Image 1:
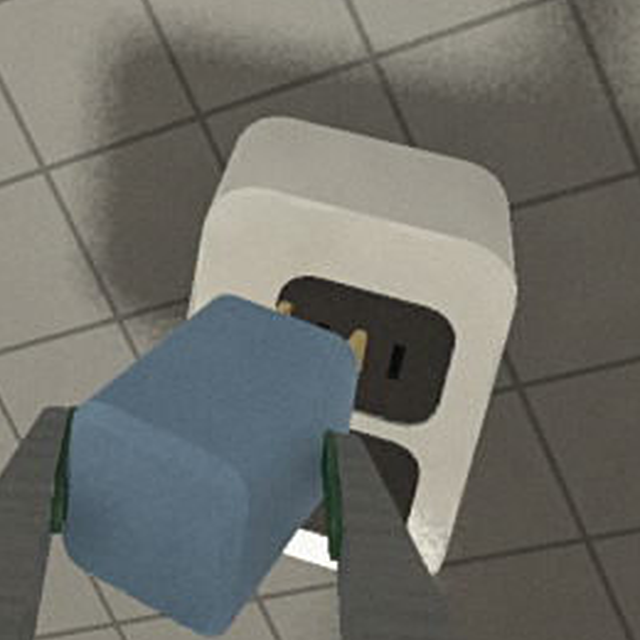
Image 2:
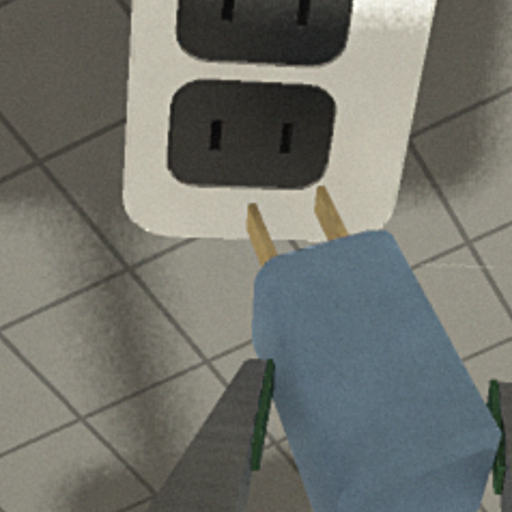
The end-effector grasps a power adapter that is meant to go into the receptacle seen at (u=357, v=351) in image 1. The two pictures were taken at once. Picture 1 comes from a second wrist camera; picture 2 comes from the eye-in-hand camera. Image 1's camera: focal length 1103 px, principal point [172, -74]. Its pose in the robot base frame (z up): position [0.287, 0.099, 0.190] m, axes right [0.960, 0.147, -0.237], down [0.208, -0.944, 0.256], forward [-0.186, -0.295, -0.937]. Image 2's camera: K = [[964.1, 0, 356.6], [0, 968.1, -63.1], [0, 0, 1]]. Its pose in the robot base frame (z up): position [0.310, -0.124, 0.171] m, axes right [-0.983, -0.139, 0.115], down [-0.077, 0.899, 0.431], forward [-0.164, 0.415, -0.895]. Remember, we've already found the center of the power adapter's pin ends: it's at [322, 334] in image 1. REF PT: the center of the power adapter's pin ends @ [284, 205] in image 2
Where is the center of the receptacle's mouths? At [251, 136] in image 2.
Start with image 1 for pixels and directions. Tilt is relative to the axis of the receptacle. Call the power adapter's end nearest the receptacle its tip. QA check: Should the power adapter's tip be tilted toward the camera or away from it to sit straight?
The tip should be tilted 7° toward the camera.

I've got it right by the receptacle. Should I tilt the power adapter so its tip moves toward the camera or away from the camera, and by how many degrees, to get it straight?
Tip toward the camera, 7°

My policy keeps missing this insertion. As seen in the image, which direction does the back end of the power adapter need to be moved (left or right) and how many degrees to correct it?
Right, 17 degrees

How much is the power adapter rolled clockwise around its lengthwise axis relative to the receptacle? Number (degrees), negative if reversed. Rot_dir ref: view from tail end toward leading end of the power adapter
-5

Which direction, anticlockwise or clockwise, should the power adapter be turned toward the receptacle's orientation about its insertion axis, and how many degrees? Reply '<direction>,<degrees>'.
clockwise,5

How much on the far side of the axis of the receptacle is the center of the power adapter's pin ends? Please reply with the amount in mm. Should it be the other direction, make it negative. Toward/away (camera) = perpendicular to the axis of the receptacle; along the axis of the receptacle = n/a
-8

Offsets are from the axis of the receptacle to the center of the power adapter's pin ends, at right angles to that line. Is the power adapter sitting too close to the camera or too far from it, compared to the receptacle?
Too close

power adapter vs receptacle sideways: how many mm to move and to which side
6 mm, right
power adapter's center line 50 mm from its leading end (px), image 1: [162, 503]
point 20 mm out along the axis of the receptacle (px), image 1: [347, 434]
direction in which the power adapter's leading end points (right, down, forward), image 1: [0.50, -0.08, 0.86]
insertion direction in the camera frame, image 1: [0.24, -0.26, 0.94]
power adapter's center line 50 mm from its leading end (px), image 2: [406, 475]
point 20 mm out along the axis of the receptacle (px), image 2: [253, 213]
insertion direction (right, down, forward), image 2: [-0.12, -0.43, 0.89]
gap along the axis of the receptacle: 9 mm
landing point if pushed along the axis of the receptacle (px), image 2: [282, 172]
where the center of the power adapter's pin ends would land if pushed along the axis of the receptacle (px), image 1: [328, 301]

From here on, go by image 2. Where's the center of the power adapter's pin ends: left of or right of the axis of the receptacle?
right

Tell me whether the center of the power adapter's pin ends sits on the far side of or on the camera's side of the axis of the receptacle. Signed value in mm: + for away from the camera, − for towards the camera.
9

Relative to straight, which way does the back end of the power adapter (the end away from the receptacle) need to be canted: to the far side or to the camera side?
Camera side

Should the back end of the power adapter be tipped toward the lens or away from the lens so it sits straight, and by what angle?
Toward the lens, 9°
